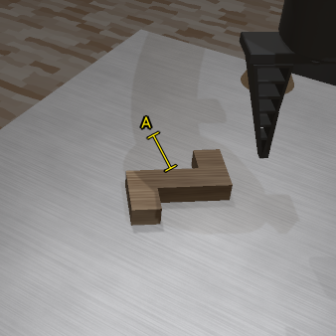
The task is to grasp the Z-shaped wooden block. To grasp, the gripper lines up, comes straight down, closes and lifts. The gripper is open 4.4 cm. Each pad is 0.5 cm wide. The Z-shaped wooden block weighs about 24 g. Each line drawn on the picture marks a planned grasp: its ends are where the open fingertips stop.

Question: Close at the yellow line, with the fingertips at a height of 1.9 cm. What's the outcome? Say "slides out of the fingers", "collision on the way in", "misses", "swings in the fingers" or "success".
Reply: misses
